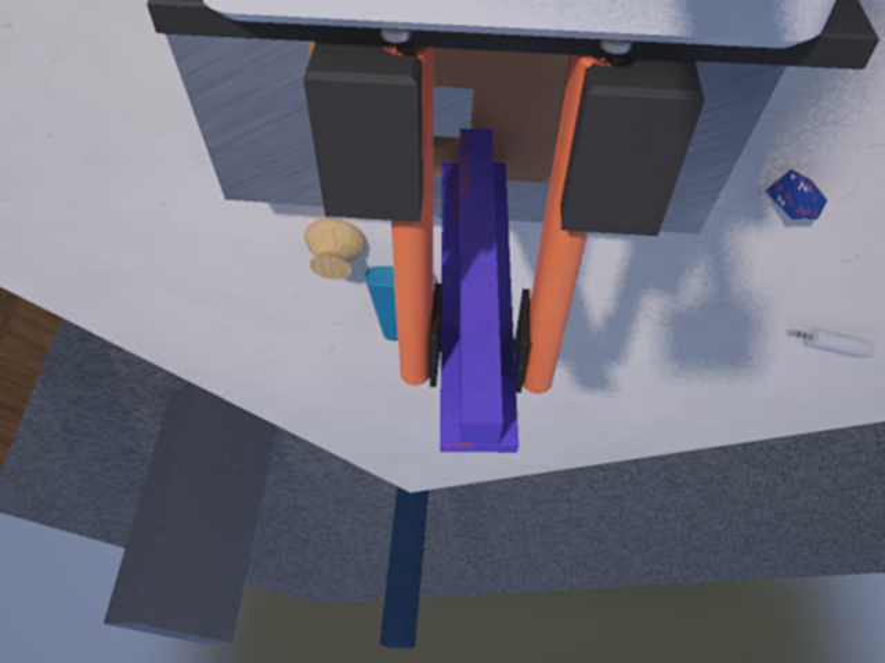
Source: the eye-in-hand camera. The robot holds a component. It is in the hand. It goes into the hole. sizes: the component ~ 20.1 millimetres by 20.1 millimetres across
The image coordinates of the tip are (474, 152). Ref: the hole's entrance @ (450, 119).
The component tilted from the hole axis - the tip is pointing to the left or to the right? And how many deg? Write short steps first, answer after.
Tip at (474, 152)
50 mm back along its center line: (477, 289)
If it were straight, that would be at (464, 286)
The difference has a component of 12.9 px to the right
At about 3.64 px/mm, that's 12.9 / 3.64 = 3.5 mm
Its tail end leans asin(3.5 / 50) = 4° that way, so its tip points to the left
=> 4° left
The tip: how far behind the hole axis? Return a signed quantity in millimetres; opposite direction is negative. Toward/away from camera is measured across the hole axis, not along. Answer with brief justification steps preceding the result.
Tip at (474, 152), hole at (450, 119)
Gap along the axis ≈ 3.0 mm
Pushed straight in, it lands at (475, 145)
Its miss has a component of 23.3 px away from the viewer
Scale that way ≈ 2.43 px/mm
Offset = 23.3 / 2.43 = 9.6 mm
=> 9.6
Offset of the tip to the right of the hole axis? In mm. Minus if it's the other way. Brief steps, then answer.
Tip at (474, 152), hole at (450, 119)
Gap along the axis ≈ 3.0 mm
Pushed straight in, it lands at (475, 145)
Its miss has a component of 26.8 px to the right
Scale that way ≈ 3.28 px/mm
Offset = 26.8 / 3.28 = 8.2 mm
=> 8.2
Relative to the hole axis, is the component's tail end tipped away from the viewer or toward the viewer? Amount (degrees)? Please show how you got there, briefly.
If it were straight, the component would be seen about 46° from end-on
It's seen about 47° from end-on
Its tail end leans 47 - 46 = 1° away from the viewer, so its tip points toward the viewer
=> 1° away
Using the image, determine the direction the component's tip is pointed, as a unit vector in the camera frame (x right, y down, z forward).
[0.01, -0.87, 0.48]
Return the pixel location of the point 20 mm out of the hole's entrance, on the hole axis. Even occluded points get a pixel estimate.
(445, 169)
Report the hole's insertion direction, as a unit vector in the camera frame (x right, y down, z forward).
[0.08, -0.86, 0.50]
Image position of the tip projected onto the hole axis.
(449, 126)
